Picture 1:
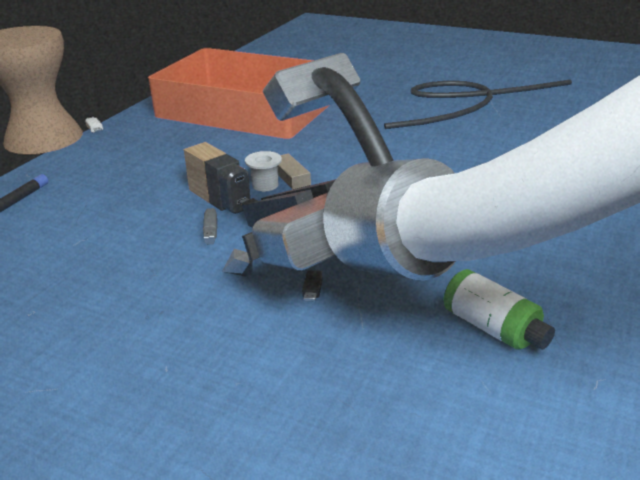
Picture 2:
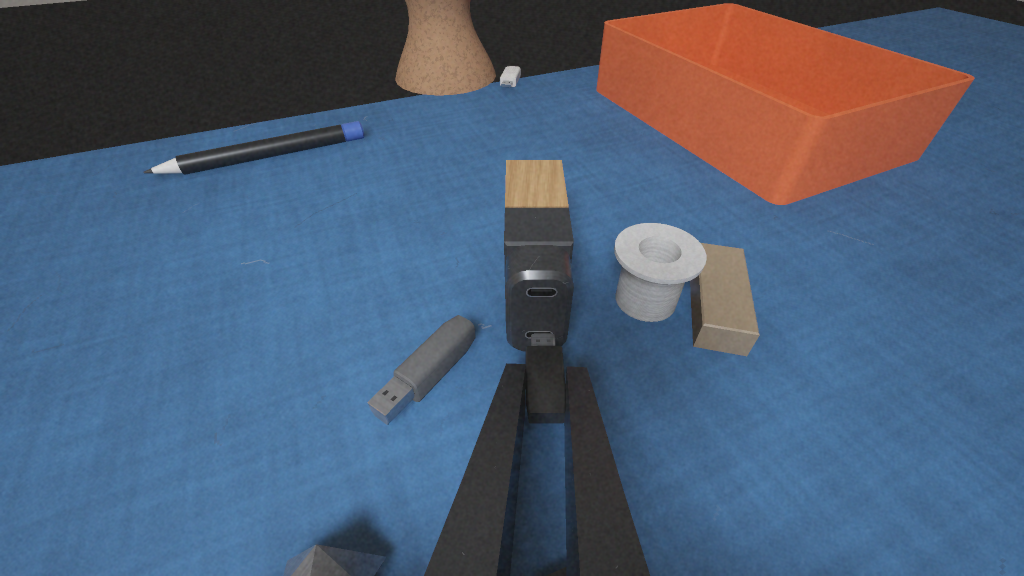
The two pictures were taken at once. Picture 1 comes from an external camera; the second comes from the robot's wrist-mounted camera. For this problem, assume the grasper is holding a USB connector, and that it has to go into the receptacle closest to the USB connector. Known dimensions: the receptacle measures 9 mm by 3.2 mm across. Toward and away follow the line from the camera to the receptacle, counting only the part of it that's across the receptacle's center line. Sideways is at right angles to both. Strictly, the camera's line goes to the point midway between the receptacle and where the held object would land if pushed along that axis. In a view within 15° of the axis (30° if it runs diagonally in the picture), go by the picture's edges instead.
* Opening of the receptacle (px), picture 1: [241, 200]
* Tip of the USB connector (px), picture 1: [243, 200]
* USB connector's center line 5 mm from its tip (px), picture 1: [246, 202]
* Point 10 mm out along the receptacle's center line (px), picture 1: [248, 205]
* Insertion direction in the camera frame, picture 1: [-0.65, -0.39, 0.65]
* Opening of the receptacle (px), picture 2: [539, 334]
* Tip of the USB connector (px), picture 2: [542, 335]
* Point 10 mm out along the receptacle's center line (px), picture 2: [540, 358]
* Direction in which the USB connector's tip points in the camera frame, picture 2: [0.01, -0.70, 0.71]
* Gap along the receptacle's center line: 0.2 mm
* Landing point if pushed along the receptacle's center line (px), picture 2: [542, 334]
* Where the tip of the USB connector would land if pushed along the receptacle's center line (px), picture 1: [243, 200]

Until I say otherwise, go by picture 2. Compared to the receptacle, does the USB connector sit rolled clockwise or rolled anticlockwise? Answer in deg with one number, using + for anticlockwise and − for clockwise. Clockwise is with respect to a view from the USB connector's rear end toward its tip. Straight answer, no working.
+1.5

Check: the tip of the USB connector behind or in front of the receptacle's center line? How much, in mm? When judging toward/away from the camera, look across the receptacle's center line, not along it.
Behind, 0.2 mm

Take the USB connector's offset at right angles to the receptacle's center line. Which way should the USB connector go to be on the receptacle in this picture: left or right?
left

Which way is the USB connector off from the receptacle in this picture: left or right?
right
